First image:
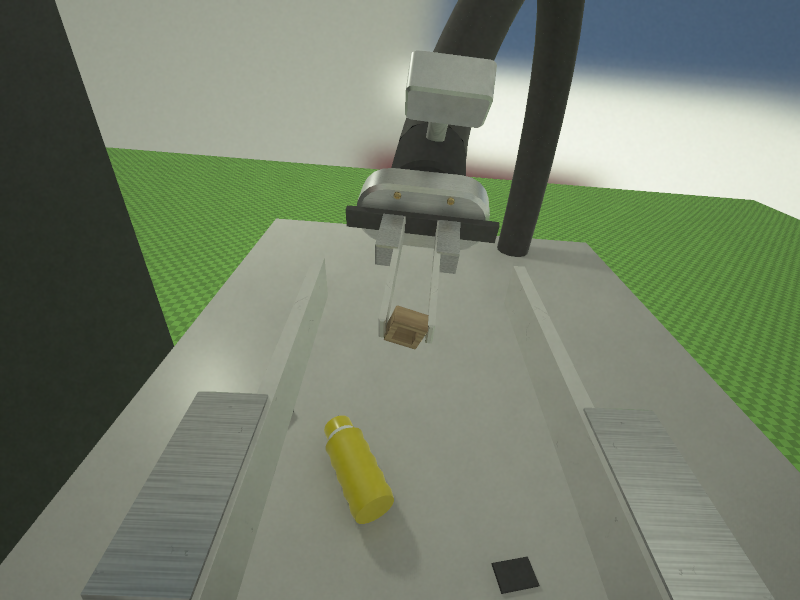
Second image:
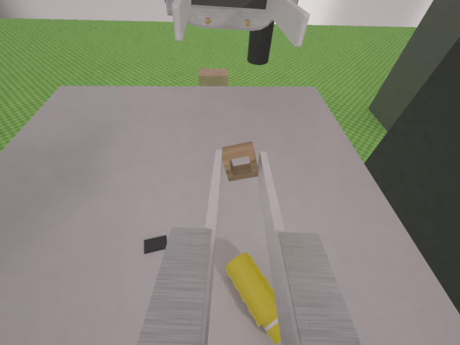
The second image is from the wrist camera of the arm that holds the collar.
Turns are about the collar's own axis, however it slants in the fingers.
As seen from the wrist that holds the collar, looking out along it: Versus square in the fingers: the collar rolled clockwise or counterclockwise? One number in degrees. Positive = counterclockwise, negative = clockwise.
16
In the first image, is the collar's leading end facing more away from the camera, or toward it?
toward
